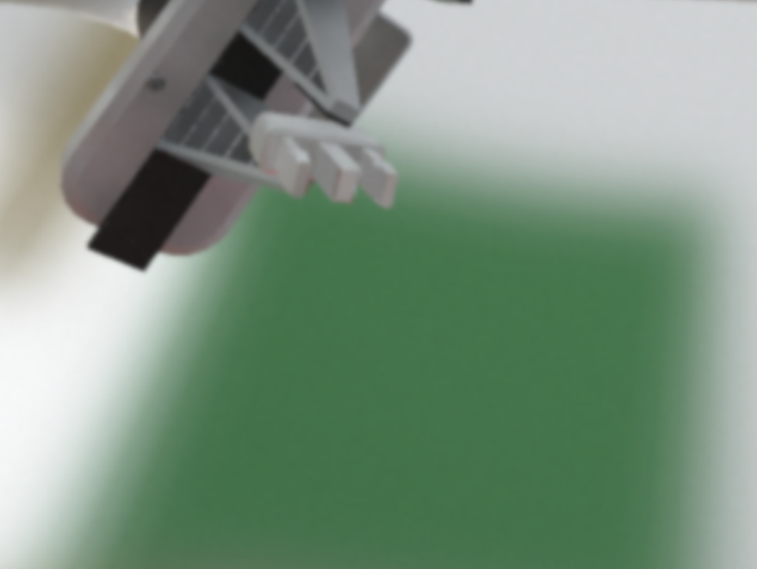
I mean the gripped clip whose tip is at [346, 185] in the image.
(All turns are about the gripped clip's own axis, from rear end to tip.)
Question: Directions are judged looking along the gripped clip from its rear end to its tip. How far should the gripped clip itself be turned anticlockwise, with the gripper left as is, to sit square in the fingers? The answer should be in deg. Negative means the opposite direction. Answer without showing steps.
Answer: 20
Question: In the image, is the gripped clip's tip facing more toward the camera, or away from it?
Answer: toward
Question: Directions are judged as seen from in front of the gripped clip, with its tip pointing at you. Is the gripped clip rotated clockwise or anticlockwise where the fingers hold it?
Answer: anticlockwise
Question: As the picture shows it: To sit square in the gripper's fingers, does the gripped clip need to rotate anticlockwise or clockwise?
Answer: clockwise
